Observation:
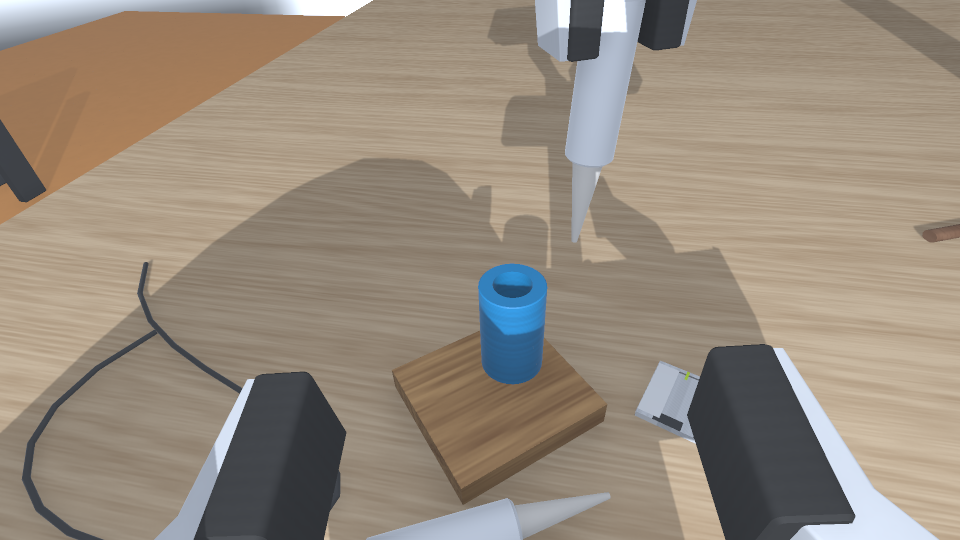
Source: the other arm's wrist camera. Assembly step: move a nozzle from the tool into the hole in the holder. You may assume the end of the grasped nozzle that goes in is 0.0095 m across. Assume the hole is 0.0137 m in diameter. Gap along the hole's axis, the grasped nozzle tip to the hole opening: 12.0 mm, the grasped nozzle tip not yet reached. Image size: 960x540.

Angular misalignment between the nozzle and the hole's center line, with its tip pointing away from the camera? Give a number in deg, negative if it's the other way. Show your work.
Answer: If it were straight, the nozzle would be seen about 54° from end-on
It's seen about 56° from end-on
Its upper end leans 56 - 54 = 2° away from the camera, so its tip points towards the camera
=> -2
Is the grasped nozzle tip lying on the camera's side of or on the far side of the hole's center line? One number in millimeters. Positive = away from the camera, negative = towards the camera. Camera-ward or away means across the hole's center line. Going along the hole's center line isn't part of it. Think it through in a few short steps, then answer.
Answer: Tip at (574, 240), hole at (512, 284)
Gap along the axis ≈ 12.0 mm
Pushed straight in, it lands at (571, 268)
Its miss has a component of 19.2 px away from the camera
Scale that way ≈ 1.85 px/mm
Offset = 19.2 / 1.85 = 10.4 mm
=> +10.4
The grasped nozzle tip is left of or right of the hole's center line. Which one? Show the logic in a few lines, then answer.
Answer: Tip at (574, 240), hole at (512, 284)
Gap along the axis ≈ 12.0 mm
Pushed straight in, it lands at (571, 268)
Its miss has a component of 57.6 px right
Scale that way ≈ 2.91 px/mm
Offset = 57.6 / 2.91 = 19.8 mm
=> right
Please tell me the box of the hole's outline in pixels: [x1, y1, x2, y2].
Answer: [492, 271, 532, 297]
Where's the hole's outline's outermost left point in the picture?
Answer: (492, 283)
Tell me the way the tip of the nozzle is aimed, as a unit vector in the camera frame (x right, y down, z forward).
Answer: [-0.03, 0.78, 0.62]
